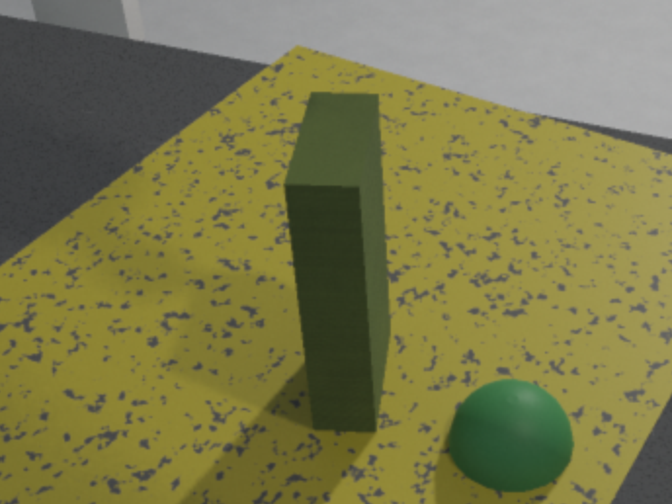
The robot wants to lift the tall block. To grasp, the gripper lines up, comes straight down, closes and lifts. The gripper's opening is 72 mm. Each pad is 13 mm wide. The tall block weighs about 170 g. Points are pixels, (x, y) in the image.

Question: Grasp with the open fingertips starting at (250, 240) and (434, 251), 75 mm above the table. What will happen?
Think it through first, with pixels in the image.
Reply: Way in: clear.
The fingers overlap it by 50 mm from their tips.
Width at the pads: 25 mm
Once gripped, the pads press on it head-on.
Weight: about 170 g
Center of mass: (344, 268), 1 mm horizontally from the middle of where it's gripped
The pads can hold that.
Answer: It's held firmly, and lifts cleanly.
